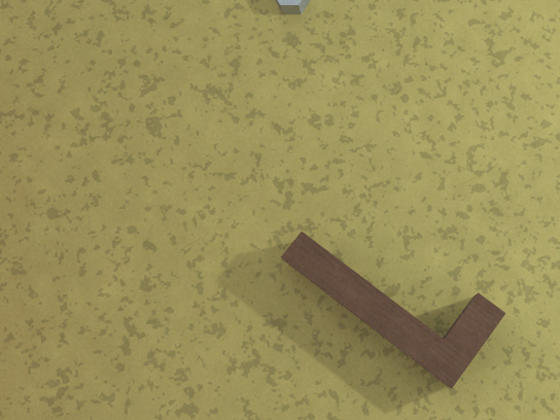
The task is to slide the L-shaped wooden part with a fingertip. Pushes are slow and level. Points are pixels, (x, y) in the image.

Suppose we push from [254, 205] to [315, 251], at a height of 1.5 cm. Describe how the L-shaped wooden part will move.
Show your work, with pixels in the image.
In the image, it goes mostly right.
The center of mass is at [396, 313].
The push's line passes through the center of mass.
Pushing right, through the center of mass, slides it with almost no turn.
Answer: It slides along with almost no turn.
